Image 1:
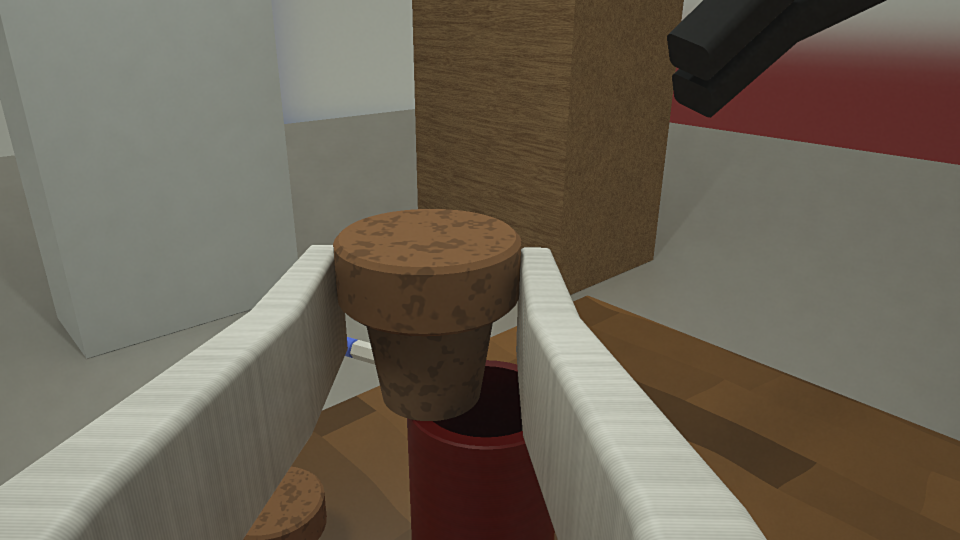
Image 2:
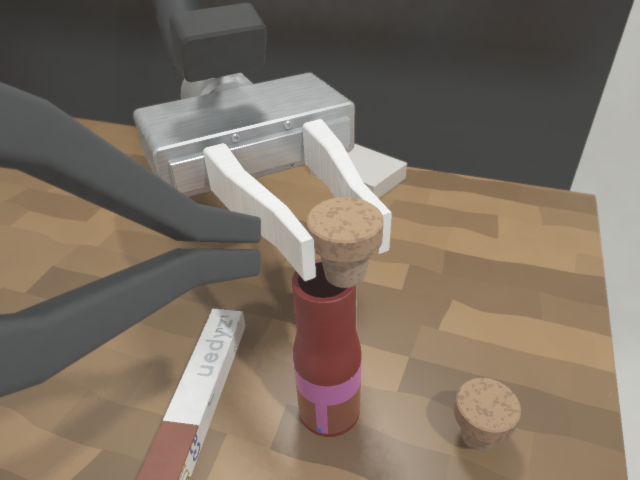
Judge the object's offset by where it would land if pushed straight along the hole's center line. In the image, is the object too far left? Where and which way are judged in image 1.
Yes
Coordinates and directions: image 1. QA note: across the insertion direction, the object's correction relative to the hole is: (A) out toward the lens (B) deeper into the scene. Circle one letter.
A
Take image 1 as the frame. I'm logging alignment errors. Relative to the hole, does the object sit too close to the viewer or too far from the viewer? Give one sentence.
It sits too far from the viewer.
